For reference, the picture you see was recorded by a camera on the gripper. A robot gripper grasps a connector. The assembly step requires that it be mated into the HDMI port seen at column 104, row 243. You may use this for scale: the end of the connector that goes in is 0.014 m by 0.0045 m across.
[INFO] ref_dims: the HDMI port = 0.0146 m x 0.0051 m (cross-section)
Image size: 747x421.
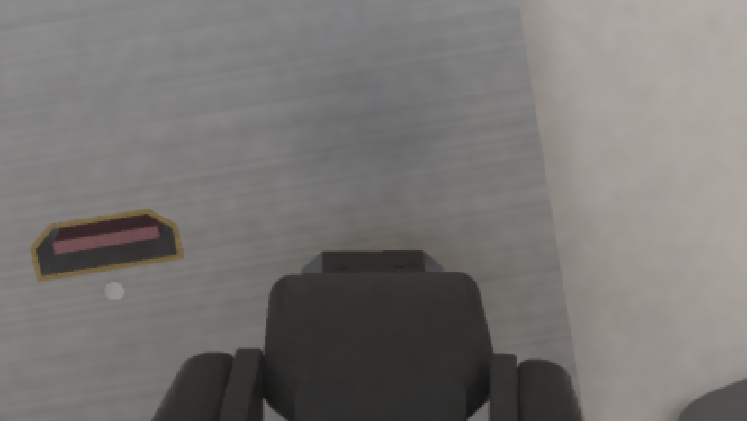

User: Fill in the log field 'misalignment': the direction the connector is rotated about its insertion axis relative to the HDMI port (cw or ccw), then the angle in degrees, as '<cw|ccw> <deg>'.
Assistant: cw 9.9

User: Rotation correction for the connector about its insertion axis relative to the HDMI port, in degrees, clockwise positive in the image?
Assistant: -9.9

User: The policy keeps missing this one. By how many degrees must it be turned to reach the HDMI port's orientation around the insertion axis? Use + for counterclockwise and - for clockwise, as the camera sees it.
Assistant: 9.9°

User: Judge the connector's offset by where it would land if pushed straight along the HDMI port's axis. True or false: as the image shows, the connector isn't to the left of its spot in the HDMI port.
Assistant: True

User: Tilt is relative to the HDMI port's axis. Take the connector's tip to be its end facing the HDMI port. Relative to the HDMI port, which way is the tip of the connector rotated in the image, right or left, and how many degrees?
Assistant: Left, 1.6 degrees

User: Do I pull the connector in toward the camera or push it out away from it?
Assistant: Push it out away from the camera, 8.4 mm.

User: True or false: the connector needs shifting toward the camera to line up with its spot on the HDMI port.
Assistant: False

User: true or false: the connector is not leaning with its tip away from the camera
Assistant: false

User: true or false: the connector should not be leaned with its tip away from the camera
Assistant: true

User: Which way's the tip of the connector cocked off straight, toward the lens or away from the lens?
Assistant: Away
